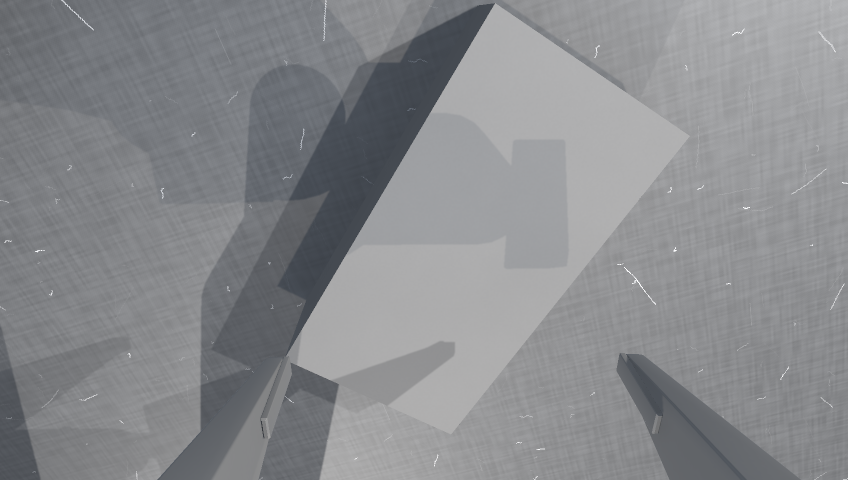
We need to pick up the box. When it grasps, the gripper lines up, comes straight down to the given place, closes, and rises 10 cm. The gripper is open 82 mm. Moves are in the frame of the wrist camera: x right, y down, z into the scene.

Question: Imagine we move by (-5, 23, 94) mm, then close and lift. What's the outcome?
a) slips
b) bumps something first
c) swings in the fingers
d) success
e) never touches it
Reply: a

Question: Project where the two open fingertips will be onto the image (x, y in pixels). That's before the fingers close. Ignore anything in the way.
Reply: (335, 364) and (524, 362)

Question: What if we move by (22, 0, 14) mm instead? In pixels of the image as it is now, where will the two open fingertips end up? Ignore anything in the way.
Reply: (383, 351) and (677, 348)

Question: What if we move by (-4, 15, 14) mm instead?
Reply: (290, 406) and (586, 403)

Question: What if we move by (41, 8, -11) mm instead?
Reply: (460, 411) and (814, 407)

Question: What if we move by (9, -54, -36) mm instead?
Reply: (291, 111) and (739, 110)
